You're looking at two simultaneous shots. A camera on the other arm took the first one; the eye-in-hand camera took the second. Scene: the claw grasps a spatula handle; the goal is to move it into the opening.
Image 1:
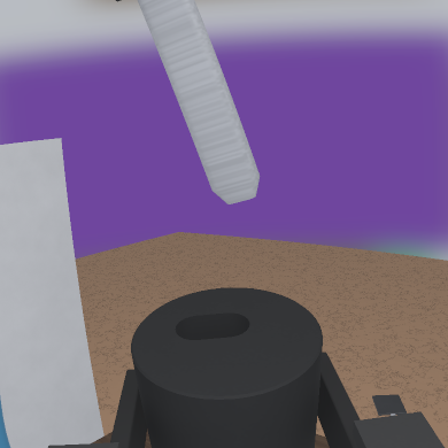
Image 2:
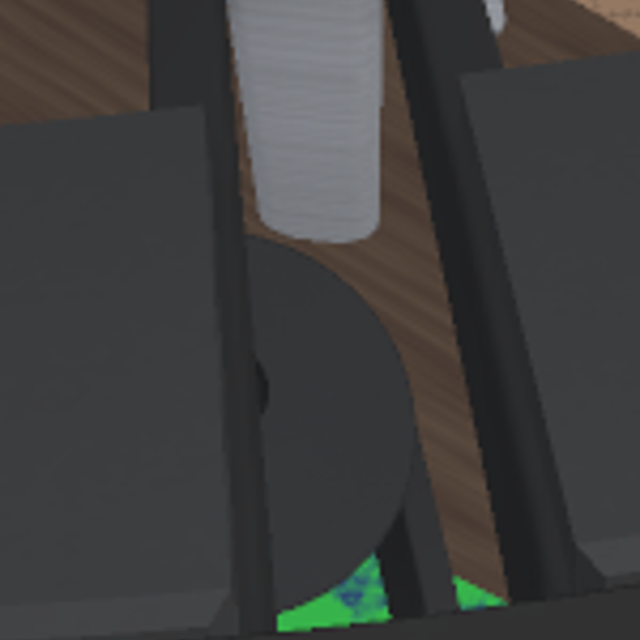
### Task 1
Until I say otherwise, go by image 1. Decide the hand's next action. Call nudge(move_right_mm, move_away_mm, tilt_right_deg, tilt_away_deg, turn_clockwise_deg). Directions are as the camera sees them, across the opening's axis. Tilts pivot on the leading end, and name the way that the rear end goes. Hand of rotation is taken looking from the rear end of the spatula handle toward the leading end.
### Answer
nudge(-8.5, -10.3, 16, -5, -18)
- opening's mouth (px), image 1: [212, 326]
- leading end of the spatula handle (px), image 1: [241, 199]
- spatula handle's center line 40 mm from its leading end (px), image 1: [177, 29]
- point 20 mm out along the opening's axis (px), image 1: [205, 246]
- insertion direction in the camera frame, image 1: [0.08, 0.84, 0.54]
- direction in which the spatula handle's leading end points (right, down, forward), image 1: [0.34, 0.84, 0.43]
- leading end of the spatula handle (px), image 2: [320, 227]
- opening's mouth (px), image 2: [190, 392]
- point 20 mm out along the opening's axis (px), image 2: [231, 352]
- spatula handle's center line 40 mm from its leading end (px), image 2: [307, 49]
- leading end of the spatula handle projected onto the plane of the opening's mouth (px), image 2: [257, 294]
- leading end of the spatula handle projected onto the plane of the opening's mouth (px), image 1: [246, 300]
